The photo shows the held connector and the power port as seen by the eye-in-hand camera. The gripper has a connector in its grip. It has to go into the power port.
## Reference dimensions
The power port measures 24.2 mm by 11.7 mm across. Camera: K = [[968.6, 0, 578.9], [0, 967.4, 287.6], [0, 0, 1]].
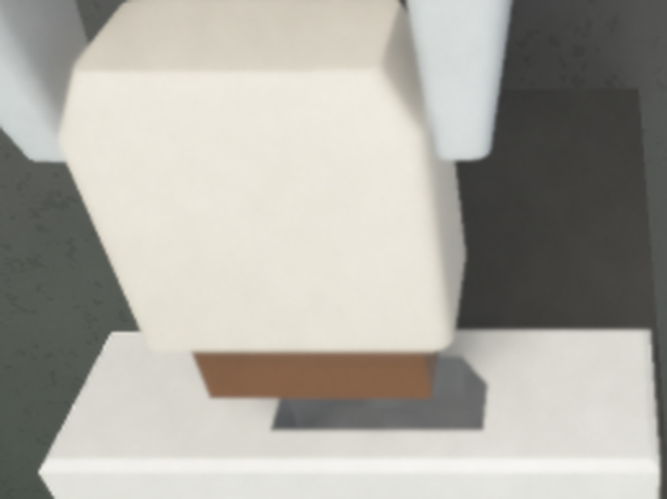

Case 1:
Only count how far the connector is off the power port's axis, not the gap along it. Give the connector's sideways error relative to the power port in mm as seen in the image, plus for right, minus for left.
-5.0 mm

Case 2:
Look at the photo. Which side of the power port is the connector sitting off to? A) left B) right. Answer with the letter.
A
